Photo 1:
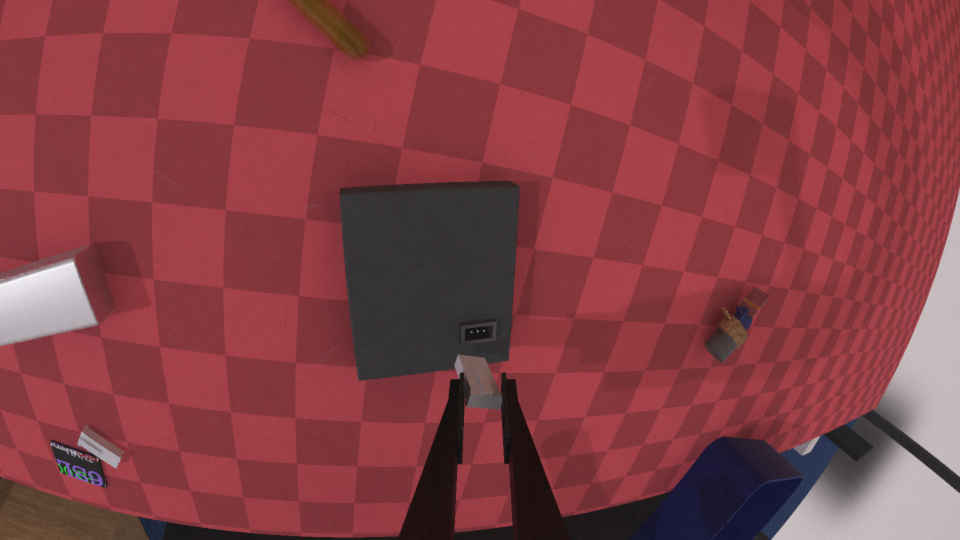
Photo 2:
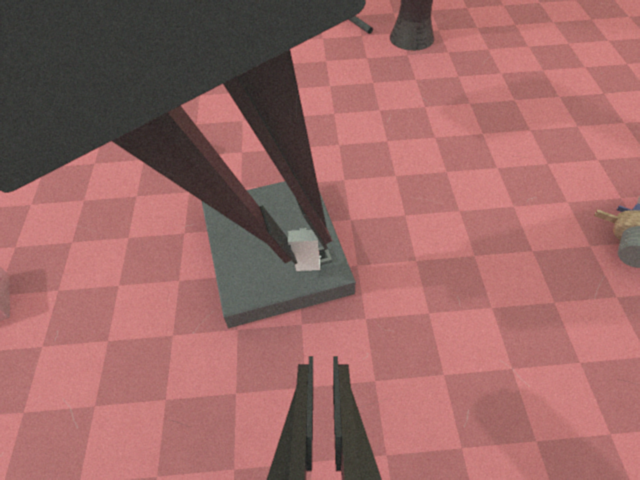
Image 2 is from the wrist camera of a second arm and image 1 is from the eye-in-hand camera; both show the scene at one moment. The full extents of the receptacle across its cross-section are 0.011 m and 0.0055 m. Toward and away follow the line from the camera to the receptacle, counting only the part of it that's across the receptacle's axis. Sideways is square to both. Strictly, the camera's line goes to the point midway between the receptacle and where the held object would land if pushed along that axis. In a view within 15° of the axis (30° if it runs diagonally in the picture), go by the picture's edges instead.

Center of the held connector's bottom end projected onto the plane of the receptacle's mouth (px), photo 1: (465, 353)
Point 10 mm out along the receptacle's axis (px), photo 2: (314, 243)
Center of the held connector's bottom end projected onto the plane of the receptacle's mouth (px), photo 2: (308, 272)
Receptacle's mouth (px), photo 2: (314, 256)
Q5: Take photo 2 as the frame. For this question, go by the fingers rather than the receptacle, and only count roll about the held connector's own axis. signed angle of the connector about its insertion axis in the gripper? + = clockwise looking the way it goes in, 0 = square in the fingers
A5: +18°
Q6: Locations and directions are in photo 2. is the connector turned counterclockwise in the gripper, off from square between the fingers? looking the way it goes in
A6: no
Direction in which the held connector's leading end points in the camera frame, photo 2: [0.07, 0.56, 0.82]
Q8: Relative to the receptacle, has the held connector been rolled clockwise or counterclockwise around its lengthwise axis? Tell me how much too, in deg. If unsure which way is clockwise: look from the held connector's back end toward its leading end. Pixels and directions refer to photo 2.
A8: 16 deg clockwise
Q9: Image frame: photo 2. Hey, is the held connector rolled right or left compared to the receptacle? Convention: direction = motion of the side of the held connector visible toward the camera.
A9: Left
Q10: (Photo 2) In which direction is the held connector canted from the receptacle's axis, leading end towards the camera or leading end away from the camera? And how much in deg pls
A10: 2 deg away
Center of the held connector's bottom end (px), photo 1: (469, 361)
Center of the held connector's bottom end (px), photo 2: (308, 265)
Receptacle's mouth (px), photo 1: (478, 333)
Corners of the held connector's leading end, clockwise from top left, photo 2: (296, 261), (319, 260), (320, 270), (296, 271)
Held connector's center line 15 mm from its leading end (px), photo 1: (479, 385)
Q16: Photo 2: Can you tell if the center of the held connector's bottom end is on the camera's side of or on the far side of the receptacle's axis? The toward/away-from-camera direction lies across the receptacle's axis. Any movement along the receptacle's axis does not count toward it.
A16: Camera's side
